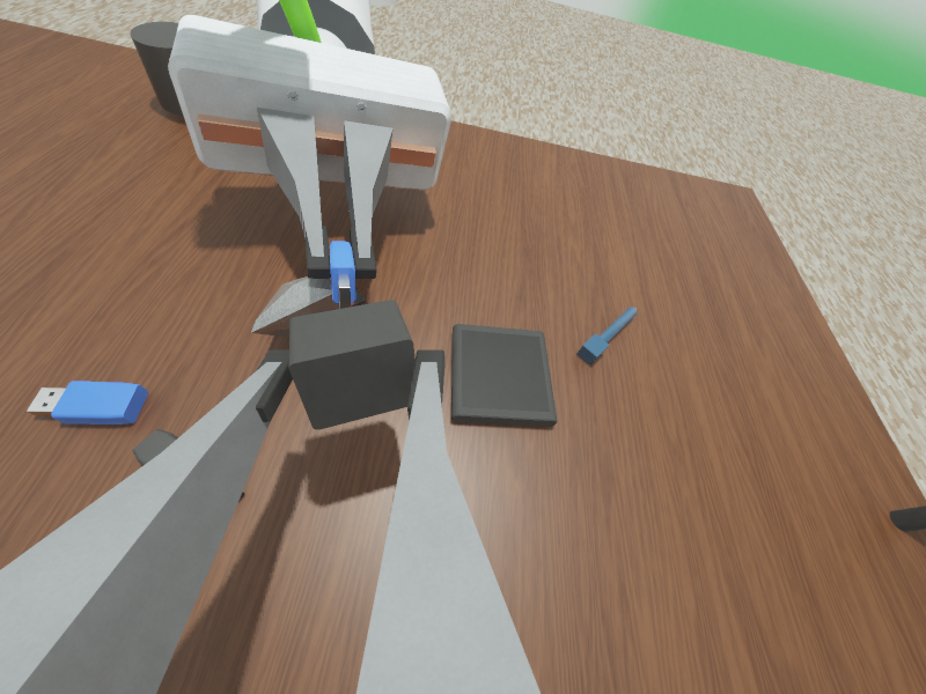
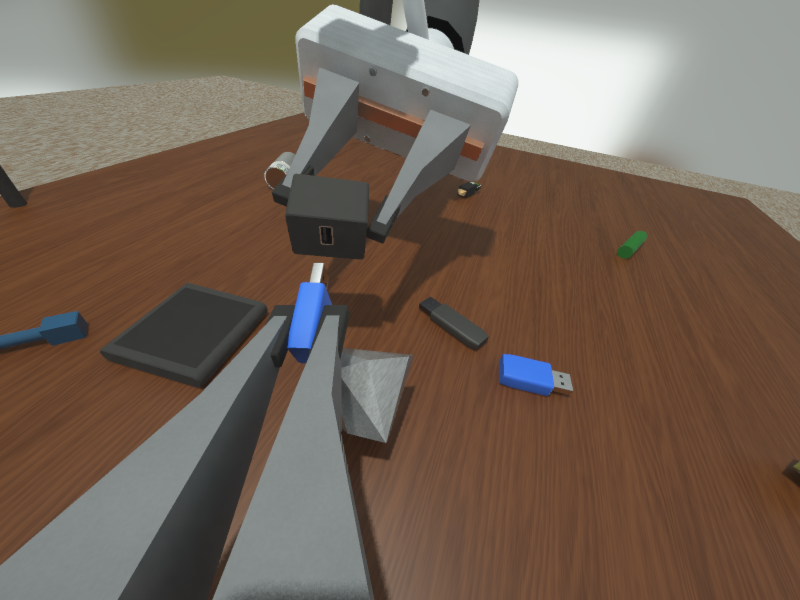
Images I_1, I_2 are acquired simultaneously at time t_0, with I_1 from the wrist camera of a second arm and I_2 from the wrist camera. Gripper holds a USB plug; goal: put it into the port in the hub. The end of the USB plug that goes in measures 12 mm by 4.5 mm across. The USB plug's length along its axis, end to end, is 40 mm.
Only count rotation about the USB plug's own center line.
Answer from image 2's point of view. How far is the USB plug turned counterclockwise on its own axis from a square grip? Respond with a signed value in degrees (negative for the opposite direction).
-1
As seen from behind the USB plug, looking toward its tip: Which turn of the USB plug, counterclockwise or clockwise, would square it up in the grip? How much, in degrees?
Counterclockwise, 1 deg
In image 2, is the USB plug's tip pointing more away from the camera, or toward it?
Away
